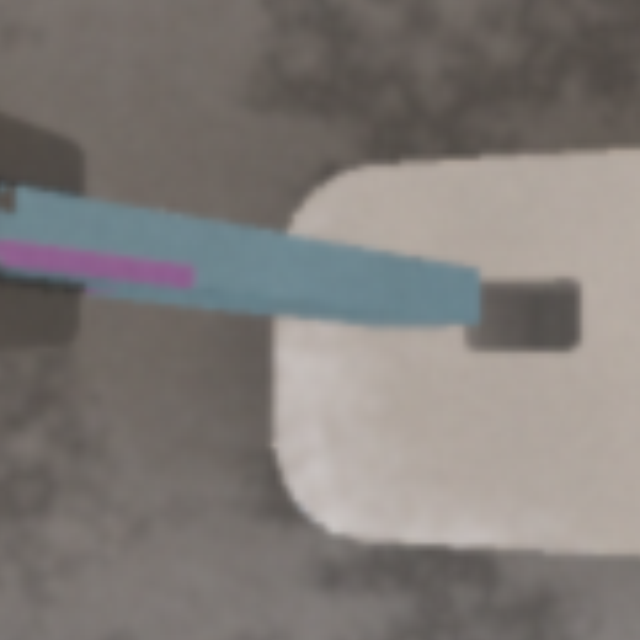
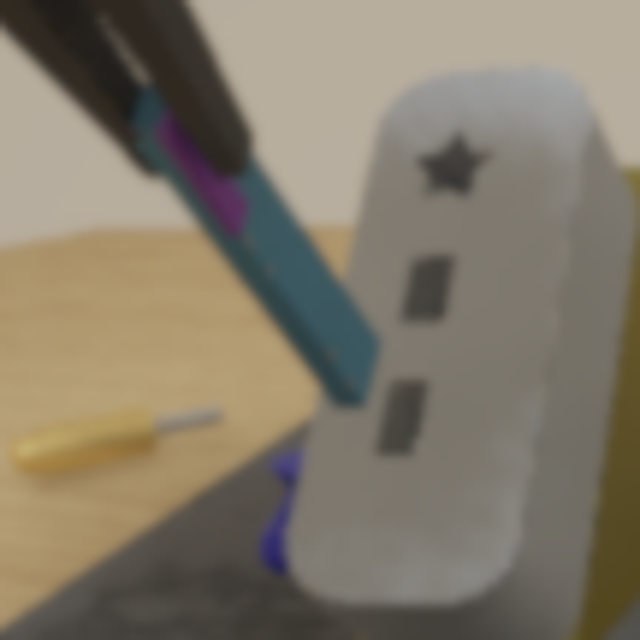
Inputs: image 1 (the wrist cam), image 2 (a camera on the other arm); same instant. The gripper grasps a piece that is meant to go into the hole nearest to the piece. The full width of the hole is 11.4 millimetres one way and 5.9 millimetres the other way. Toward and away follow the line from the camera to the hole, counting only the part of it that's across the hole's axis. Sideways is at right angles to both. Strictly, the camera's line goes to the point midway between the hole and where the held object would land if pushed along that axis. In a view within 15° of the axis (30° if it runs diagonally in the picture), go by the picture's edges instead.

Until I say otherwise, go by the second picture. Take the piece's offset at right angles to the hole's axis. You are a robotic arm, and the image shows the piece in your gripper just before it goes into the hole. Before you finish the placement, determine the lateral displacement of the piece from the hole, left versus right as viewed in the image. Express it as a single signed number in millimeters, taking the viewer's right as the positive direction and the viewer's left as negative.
-0.9 mm

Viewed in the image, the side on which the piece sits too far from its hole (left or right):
Left

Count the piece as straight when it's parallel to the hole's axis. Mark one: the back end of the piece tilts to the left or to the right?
right

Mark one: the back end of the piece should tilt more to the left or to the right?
left

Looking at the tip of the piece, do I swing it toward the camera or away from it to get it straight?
Away

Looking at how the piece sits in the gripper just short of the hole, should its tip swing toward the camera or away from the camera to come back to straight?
Its tip should swing 3° away from the camera.

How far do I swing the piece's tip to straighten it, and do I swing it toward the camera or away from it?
3°, away from the camera
